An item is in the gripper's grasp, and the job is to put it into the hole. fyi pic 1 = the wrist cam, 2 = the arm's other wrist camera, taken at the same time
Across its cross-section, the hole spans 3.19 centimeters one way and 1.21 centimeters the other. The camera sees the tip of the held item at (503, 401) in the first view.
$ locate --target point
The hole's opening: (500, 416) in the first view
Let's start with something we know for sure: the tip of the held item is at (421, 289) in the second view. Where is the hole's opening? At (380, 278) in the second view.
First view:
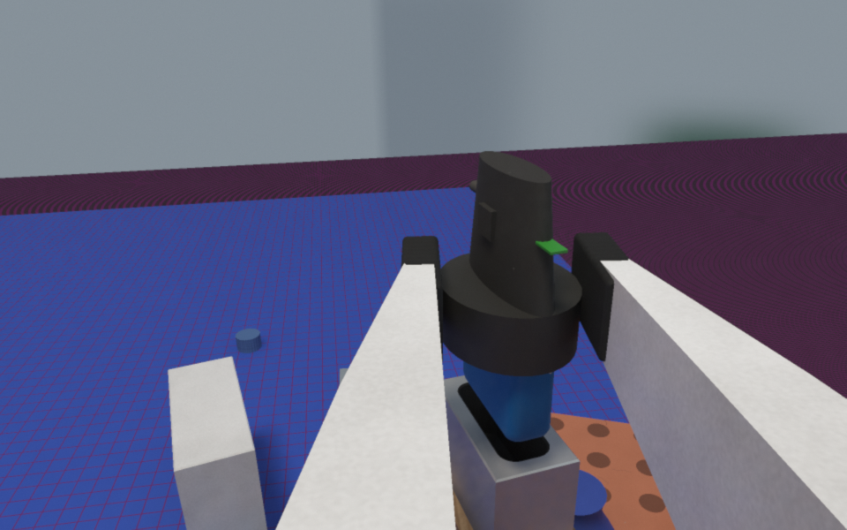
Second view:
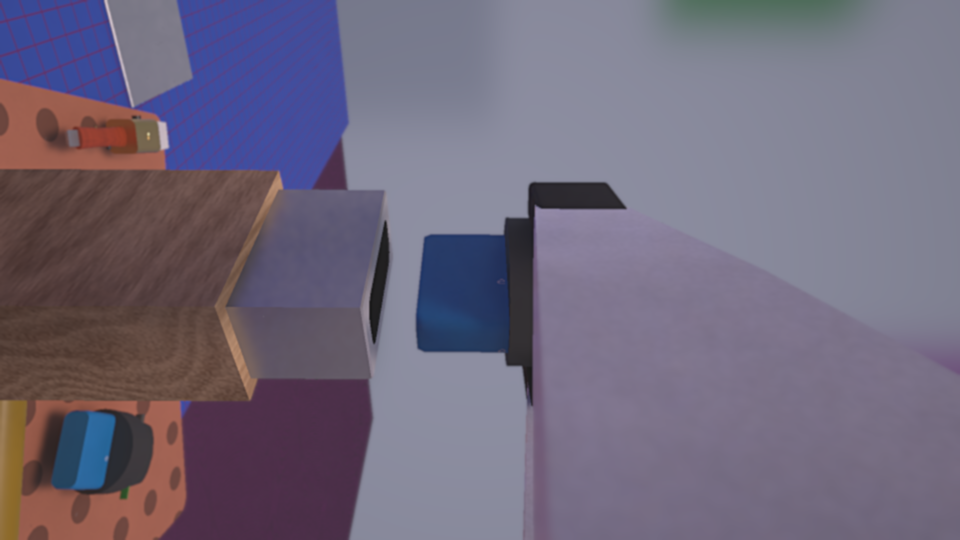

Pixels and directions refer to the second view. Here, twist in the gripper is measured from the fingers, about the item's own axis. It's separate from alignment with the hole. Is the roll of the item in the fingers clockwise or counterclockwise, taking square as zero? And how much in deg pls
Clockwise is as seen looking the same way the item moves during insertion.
counterclockwise, 17°
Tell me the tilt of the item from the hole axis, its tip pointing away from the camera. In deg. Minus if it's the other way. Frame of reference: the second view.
0
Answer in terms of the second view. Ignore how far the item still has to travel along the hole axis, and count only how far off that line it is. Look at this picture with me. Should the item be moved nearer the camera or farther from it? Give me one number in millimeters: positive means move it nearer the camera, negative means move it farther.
-6.9 mm
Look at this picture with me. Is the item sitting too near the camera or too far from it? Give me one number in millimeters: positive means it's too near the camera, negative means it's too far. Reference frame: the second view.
+6.9 mm
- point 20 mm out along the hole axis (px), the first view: (503, 346)
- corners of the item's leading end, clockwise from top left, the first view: (461, 372), (496, 365), (551, 434), (510, 444)
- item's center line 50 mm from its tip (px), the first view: (511, 193)
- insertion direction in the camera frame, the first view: [0.02, 0.92, 0.39]
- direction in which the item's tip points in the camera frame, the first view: [0.02, 0.92, 0.39]
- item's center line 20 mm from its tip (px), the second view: (514, 290)
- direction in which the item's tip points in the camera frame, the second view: [-1.00, 0.00, -0.01]
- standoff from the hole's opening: 9.8 mm
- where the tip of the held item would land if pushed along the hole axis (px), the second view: (375, 289)
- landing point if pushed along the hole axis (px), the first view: (501, 435)
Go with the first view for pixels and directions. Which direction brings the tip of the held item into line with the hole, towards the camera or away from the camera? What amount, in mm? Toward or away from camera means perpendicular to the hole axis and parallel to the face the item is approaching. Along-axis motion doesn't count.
away, 7.3 mm
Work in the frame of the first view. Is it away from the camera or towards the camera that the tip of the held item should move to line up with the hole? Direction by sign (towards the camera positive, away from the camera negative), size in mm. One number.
-7.3
